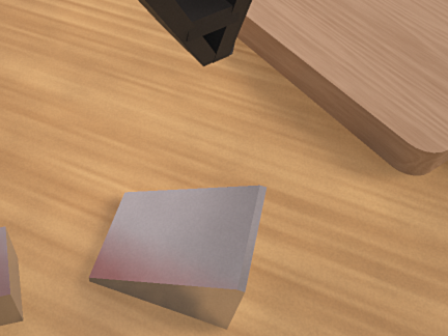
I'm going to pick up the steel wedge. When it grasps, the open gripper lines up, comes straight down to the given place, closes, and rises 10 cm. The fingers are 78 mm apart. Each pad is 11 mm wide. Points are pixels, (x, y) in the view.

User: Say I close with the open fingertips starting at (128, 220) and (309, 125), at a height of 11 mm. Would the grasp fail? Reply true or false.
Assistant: true
